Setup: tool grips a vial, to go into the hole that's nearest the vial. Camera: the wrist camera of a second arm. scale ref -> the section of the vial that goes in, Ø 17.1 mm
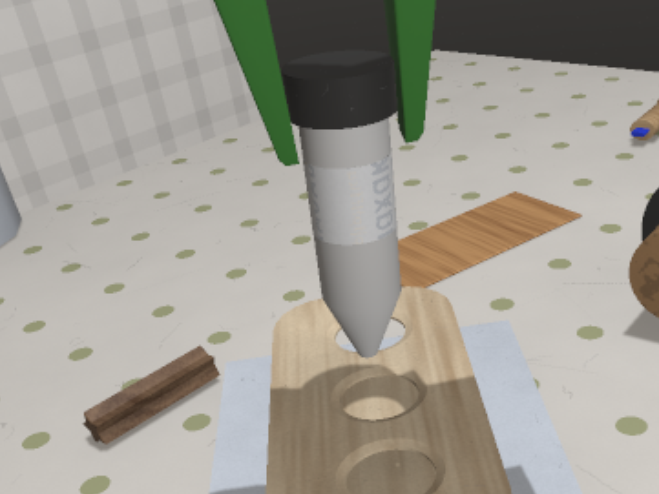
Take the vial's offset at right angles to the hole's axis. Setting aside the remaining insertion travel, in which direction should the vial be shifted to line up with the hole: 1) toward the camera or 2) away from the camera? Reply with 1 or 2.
1
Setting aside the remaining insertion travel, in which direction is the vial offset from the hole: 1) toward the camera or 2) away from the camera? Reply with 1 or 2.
2
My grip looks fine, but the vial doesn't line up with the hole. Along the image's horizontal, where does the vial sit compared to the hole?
To the left of it.
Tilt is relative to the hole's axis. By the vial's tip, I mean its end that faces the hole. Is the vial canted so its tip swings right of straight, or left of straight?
Left
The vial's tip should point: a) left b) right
b
